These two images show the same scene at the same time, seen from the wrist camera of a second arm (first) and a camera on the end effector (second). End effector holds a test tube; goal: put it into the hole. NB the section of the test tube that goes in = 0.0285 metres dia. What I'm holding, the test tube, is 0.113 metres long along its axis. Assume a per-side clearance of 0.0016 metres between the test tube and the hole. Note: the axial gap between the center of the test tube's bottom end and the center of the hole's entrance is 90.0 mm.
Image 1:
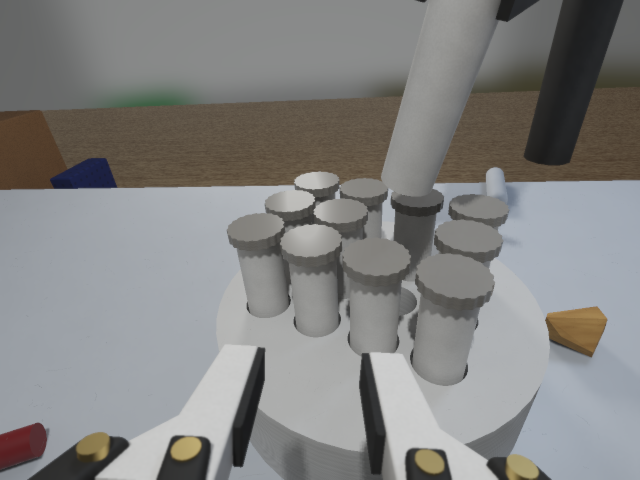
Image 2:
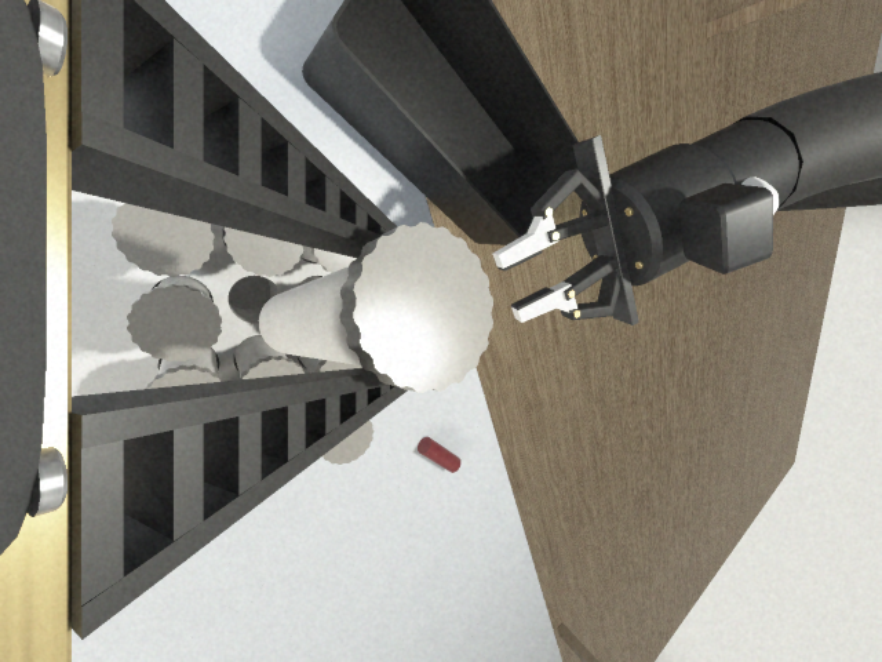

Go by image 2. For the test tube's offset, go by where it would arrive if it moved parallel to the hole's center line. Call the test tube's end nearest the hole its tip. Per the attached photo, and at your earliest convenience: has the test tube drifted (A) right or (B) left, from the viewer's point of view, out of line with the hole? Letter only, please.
A
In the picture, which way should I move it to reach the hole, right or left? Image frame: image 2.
left
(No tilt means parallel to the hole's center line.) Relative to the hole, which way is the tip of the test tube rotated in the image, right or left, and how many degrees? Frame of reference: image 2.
Left, 5 degrees
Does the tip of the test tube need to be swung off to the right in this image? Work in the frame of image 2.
Yes.
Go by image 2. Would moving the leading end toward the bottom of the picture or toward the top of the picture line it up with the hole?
down
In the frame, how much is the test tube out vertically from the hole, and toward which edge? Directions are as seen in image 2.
3.2 mm, toward the top edge
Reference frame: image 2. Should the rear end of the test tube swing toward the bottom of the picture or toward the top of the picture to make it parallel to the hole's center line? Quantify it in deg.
13° down
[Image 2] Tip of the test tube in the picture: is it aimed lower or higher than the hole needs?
lower
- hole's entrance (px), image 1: [393, 299]
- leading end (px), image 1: [406, 183]
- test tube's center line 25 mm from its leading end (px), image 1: [420, 141]
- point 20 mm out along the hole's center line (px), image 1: [395, 277]
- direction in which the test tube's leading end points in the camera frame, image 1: [-0.12, 0.74, 0.66]
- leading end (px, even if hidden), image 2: [292, 323]
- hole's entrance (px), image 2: [255, 299]
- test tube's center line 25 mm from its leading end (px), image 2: [308, 321]
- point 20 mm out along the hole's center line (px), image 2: [260, 305]
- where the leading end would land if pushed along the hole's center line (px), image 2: [264, 294]
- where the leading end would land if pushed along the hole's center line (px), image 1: [396, 305]
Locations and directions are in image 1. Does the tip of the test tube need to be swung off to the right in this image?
Yes.
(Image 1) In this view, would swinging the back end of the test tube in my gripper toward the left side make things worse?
No
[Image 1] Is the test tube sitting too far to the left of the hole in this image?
No
